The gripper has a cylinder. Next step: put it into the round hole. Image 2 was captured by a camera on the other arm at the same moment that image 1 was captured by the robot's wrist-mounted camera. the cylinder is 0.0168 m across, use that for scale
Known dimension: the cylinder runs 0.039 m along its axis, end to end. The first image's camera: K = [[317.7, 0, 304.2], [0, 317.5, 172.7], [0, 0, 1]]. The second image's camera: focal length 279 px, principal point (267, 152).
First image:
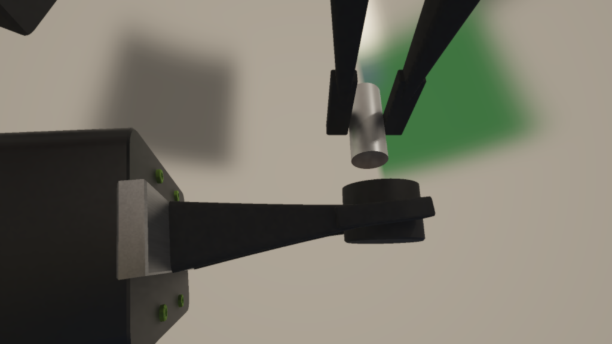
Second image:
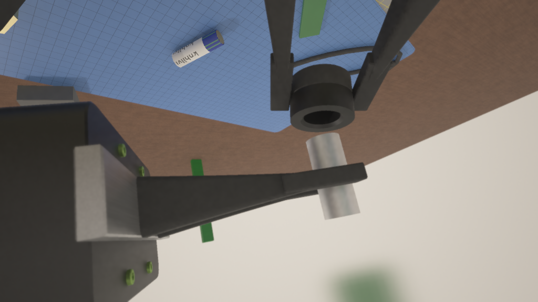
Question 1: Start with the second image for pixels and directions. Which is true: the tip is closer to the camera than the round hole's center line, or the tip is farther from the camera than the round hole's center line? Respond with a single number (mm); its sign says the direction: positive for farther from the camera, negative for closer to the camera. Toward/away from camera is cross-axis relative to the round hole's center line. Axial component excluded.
-4.8

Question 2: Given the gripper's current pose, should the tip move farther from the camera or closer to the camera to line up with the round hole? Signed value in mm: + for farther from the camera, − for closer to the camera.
4.8

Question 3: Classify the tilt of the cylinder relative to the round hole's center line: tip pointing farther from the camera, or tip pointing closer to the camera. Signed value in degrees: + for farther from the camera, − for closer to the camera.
-6

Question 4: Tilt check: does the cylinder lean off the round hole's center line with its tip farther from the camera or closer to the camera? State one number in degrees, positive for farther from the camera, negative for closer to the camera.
-6

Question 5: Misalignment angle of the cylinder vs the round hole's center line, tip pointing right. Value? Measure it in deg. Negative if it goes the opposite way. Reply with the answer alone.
-10
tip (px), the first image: (369, 160)
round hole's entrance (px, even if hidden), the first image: (379, 187)
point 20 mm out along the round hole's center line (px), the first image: (376, 146)
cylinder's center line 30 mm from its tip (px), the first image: (364, 108)
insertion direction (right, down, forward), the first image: [0.01, 0.96, -0.27]
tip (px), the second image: (322, 138)
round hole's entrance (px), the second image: (322, 120)
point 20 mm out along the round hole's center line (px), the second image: (324, 155)
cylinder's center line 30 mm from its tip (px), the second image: (337, 197)
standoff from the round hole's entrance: 12.5 mm
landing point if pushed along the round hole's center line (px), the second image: (320, 116)
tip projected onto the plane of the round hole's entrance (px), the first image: (371, 186)

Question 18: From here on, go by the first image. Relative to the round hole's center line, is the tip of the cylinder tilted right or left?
right

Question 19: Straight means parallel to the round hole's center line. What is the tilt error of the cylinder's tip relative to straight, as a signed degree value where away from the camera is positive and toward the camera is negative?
-12°

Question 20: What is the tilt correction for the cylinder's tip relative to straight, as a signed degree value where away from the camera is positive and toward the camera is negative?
+12°
